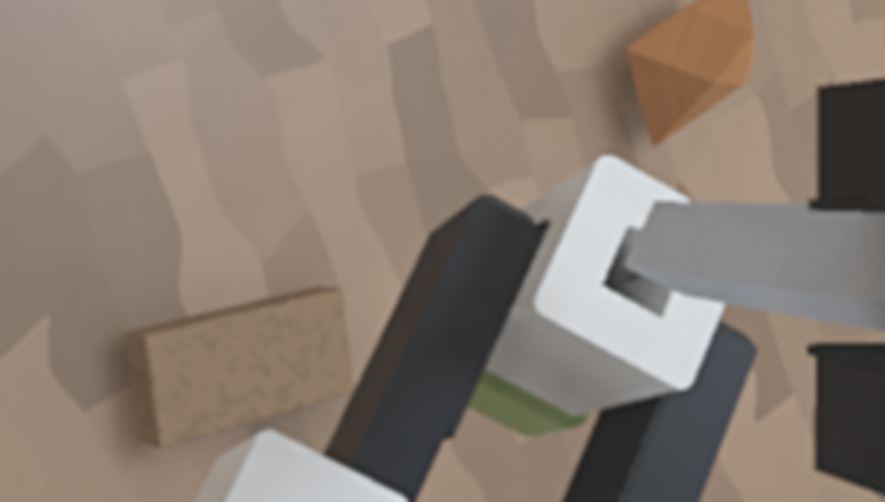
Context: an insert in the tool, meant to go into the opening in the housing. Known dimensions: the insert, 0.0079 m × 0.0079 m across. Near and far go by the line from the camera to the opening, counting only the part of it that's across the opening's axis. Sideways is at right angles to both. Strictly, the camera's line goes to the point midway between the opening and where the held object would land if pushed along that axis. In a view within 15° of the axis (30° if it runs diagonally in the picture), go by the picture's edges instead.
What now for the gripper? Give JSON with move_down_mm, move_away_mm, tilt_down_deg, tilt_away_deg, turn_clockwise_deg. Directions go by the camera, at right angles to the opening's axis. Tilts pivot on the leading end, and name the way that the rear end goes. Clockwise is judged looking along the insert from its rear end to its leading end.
{"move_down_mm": 1.2, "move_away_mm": 1.2, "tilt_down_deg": -10, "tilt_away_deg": 8, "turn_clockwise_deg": 3}

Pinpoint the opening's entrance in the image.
(644, 271)

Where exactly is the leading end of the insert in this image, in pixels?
(669, 248)

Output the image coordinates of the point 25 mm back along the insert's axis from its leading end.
(758, 257)

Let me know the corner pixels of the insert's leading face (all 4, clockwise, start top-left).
(653, 200), (714, 231), (685, 296), (623, 266)

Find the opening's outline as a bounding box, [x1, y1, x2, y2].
[600, 223, 687, 318]

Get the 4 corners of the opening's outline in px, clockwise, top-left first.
(628, 223), (687, 256), (661, 318), (600, 285)

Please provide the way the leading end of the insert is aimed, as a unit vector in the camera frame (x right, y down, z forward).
[-0.26, 0.02, 0.97]

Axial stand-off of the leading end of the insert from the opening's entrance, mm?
10.9 mm

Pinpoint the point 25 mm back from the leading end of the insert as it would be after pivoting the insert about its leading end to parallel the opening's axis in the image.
(771, 203)

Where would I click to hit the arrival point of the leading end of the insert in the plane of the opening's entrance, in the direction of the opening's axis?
(632, 265)

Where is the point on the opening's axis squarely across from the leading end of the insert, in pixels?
(682, 254)
